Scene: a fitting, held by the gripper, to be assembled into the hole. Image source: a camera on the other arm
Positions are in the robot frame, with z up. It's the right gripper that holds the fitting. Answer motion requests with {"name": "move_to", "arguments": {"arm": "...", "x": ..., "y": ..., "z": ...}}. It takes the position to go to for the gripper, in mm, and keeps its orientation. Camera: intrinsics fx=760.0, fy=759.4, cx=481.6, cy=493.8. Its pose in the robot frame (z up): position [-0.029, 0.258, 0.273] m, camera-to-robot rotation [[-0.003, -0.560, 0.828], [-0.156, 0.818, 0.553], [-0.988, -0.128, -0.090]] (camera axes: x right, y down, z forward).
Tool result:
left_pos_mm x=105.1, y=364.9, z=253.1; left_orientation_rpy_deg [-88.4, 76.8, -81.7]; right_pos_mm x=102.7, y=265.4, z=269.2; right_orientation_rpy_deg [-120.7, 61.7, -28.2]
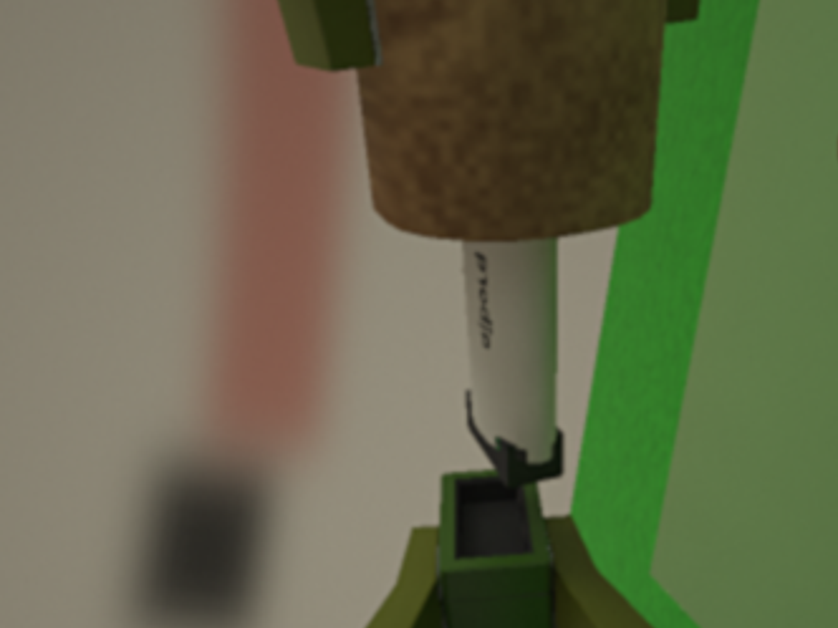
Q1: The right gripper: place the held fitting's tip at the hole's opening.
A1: {"name": "move_to", "arguments": {"arm": "right", "x": 102.6, "y": 280.2, "z": 271.2}}

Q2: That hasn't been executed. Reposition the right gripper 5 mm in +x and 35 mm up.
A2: {"name": "move_to", "arguments": {"arm": "right", "x": 107.7, "y": 265.4, "z": 304.2}}
